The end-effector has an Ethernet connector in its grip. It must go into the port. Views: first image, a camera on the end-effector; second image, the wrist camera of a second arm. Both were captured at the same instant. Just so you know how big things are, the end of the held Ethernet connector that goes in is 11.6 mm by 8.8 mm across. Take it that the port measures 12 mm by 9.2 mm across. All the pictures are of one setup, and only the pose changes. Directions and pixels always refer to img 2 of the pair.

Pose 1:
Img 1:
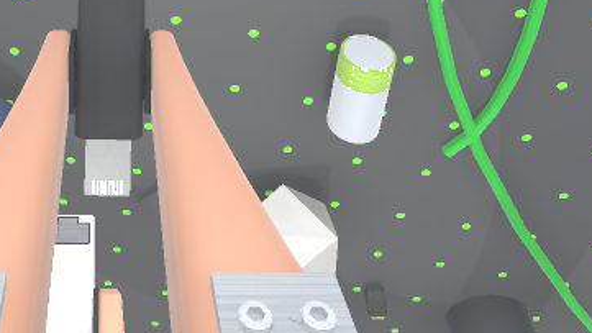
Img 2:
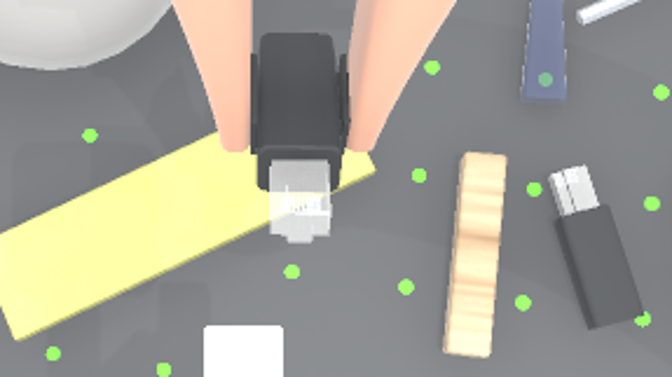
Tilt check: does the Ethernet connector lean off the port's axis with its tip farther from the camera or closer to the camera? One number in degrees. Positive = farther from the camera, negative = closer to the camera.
-21.7
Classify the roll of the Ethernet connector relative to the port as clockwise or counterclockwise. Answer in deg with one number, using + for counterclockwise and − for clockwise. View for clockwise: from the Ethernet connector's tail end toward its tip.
-0.1
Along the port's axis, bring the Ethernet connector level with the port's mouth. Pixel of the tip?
[302, 325]

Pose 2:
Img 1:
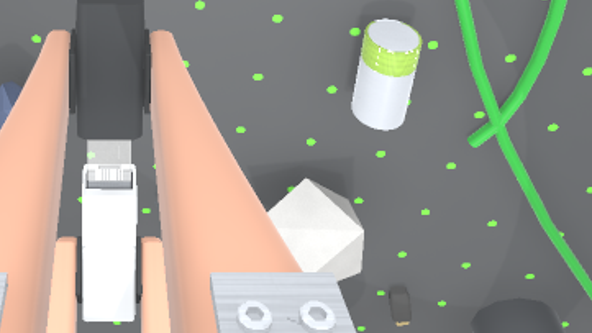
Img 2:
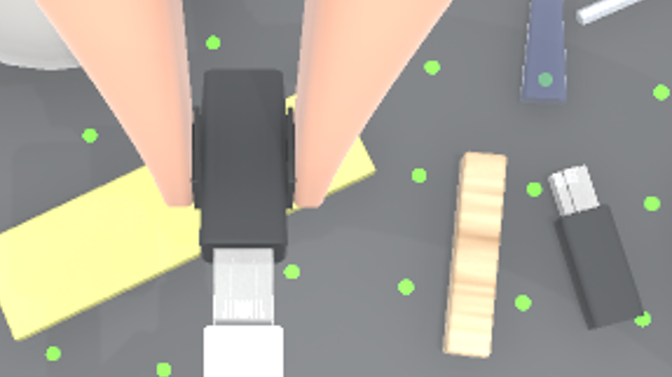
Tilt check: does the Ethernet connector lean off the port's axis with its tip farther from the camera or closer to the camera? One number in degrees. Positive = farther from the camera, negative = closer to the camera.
0.0
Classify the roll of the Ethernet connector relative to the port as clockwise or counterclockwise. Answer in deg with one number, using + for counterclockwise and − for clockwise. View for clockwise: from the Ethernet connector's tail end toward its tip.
0.0
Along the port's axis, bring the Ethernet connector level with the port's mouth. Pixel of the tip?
[243, 335]
